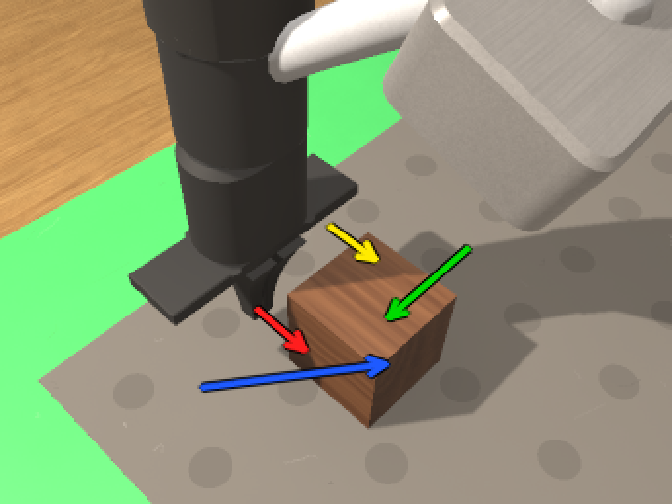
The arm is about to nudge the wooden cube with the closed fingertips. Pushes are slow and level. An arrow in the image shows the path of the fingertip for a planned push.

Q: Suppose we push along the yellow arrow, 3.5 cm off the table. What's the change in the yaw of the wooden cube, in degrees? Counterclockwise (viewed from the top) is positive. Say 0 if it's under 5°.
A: -13
